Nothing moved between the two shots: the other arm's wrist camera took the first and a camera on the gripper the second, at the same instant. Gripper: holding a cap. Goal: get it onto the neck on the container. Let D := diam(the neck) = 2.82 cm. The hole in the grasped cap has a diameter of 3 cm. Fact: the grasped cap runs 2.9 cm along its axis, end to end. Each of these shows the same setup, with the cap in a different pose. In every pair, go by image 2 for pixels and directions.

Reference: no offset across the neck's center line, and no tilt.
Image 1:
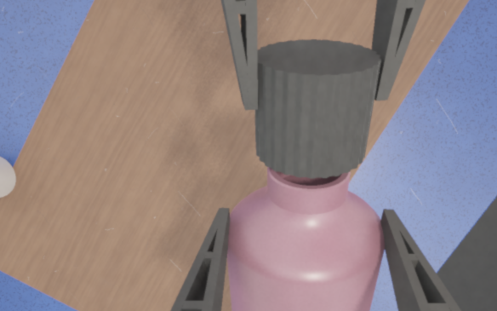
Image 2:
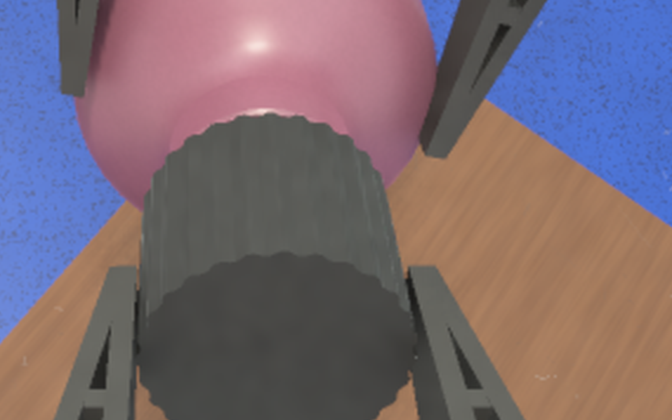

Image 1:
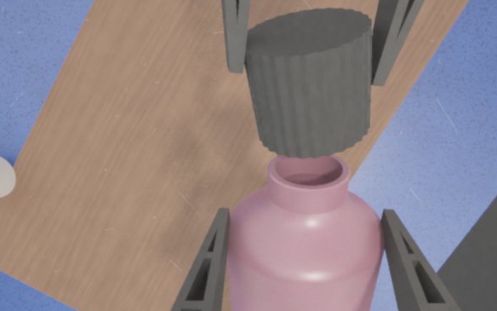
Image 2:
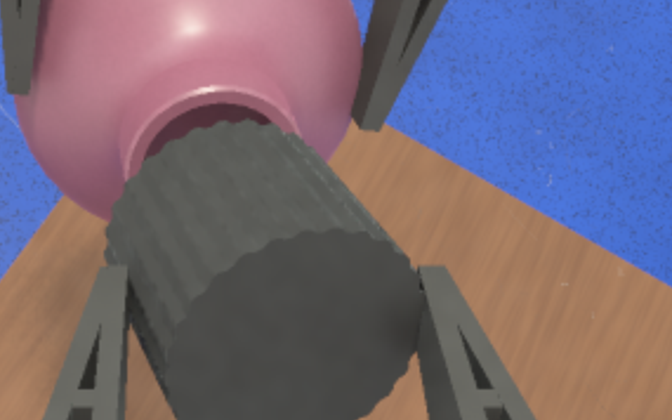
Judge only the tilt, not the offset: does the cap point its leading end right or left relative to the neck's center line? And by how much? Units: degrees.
left, 10°
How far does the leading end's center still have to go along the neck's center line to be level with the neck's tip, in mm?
13.5 mm
